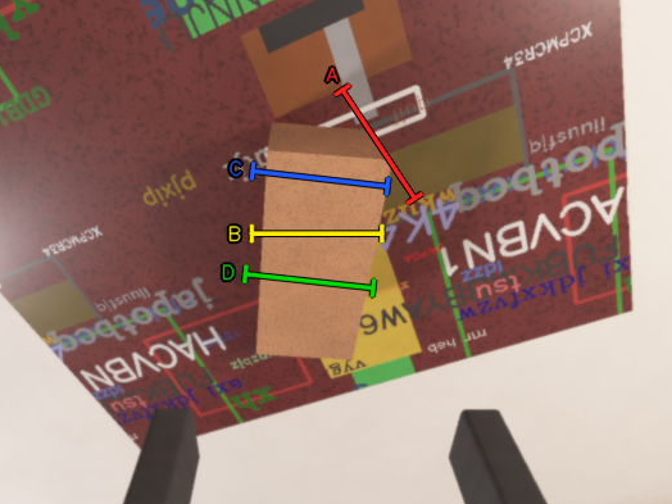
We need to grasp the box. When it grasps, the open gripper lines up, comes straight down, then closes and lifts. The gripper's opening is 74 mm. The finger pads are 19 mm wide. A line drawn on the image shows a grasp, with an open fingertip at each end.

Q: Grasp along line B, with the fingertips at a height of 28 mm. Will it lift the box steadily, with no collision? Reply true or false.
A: true
